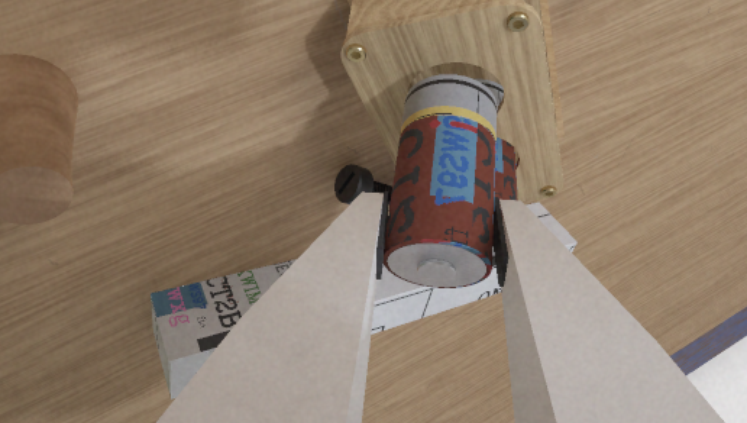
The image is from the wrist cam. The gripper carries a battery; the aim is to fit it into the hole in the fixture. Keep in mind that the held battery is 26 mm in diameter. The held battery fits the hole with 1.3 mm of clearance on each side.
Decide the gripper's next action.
Swing the battery's tail end 3.0° to the right, pivoting on its tip. Move the battery 1 mm to the right and 4 mm further from the camera. Then slide it straight in.
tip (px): [450, 105]
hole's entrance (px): [455, 98]
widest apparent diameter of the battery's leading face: 92 px
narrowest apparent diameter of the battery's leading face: 60 px
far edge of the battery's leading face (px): [450, 134]
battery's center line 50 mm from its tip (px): [436, 266]
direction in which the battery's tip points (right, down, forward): [0.11, -0.83, 0.55]
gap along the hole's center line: 6 mm
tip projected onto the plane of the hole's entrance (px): [451, 89]
